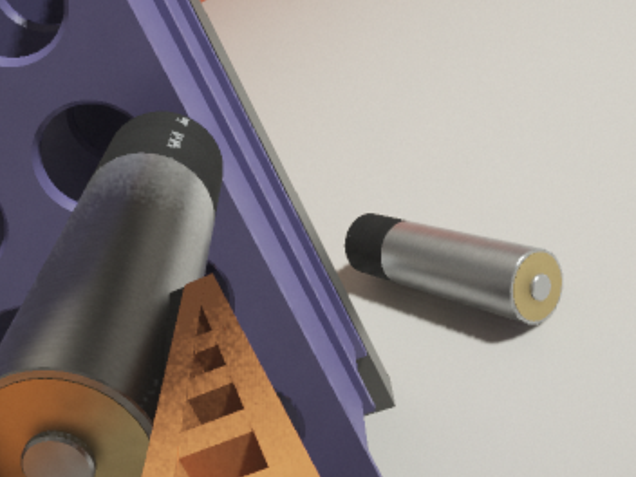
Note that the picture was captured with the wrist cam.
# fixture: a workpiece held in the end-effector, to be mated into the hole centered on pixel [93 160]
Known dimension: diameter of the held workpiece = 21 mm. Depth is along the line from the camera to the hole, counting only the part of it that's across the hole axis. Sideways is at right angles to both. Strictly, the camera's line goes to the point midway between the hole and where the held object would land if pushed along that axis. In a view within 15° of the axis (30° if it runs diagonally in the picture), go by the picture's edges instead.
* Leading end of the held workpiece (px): (165, 165)
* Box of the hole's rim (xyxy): [37, 105, 150, 212]
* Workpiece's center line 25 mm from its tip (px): (140, 233)
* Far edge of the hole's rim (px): (73, 207)
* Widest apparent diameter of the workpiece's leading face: 117 px
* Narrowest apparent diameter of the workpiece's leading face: 106 px
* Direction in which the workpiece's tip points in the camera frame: [0.14, -0.35, 0.93]
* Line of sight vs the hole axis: 27°
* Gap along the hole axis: 5 mm
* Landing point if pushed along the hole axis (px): (168, 155)
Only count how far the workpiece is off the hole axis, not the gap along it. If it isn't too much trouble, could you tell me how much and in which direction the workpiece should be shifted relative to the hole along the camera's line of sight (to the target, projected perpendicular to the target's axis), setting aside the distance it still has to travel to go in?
7 mm away from the camera
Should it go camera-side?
No.
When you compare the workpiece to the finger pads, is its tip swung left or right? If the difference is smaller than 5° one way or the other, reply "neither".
Right
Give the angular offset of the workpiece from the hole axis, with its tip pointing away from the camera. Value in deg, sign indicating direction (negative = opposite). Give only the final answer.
-1
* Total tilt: 1°
